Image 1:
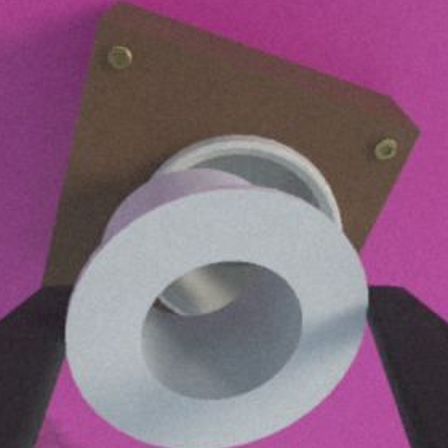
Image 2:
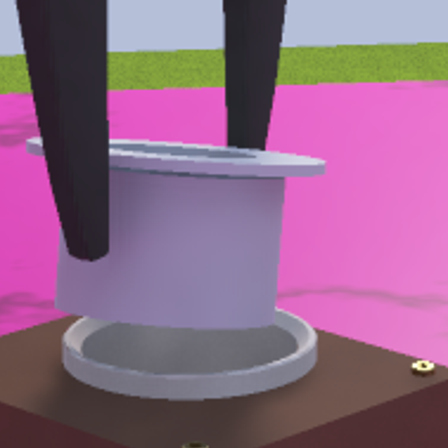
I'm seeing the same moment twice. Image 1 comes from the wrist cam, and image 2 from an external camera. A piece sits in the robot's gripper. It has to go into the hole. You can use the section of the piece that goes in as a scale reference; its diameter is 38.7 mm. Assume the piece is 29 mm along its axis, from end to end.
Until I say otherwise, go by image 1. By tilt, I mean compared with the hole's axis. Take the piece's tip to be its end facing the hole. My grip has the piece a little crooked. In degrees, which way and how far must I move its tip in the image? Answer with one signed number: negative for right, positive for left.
-12.1°
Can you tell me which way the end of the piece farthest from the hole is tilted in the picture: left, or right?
Right
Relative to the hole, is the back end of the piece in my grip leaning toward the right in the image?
Yes
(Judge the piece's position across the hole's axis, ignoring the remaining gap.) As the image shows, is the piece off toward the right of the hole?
No
